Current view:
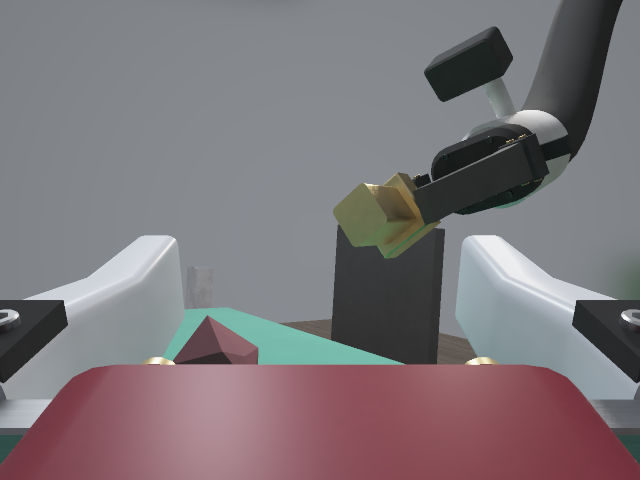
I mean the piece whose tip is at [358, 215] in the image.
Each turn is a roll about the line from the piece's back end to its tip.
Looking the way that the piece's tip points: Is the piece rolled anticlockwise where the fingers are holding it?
No
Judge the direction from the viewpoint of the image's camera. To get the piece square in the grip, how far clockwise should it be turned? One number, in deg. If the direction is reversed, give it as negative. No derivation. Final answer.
+23
